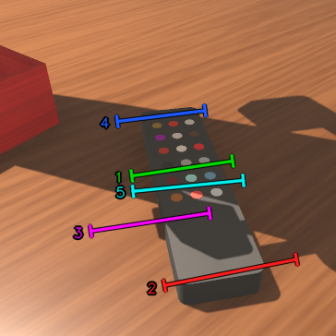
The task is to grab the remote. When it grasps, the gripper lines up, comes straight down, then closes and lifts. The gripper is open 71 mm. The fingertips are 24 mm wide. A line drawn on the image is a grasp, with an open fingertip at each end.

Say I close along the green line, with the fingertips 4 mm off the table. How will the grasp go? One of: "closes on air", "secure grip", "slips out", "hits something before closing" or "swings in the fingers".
secure grip
